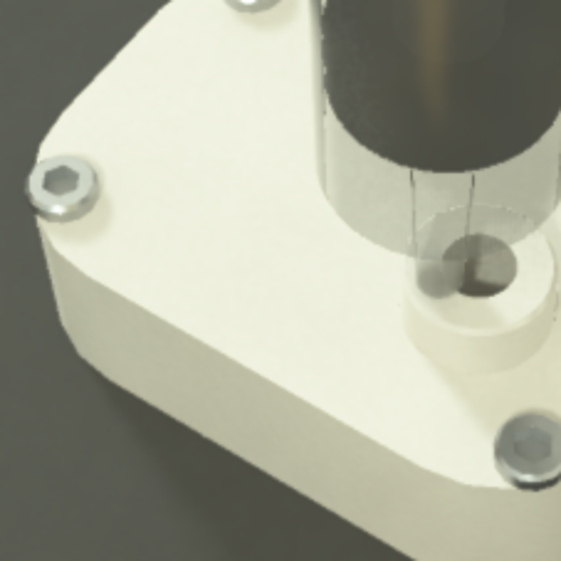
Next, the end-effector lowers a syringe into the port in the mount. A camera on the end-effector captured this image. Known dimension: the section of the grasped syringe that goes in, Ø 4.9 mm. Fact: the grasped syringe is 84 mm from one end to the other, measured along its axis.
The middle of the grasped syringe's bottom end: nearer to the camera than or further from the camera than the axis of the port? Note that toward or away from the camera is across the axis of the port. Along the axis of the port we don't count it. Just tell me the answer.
Nearer

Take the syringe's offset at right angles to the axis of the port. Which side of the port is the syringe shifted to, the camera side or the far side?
The camera side, 1.4 mm.

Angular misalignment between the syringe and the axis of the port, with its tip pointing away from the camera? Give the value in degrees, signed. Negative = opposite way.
0

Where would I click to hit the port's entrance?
(479, 265)

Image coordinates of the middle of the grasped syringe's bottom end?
(439, 278)

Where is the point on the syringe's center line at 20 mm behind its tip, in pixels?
(444, 126)

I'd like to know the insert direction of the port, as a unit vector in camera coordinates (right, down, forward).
[-0.01, 0.62, 0.79]

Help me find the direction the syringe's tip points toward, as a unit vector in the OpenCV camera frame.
[-0.02, 0.62, 0.79]

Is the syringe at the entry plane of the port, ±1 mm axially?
Yes

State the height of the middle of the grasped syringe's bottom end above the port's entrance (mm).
0.2

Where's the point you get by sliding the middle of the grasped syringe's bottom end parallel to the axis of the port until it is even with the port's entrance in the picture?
(439, 279)
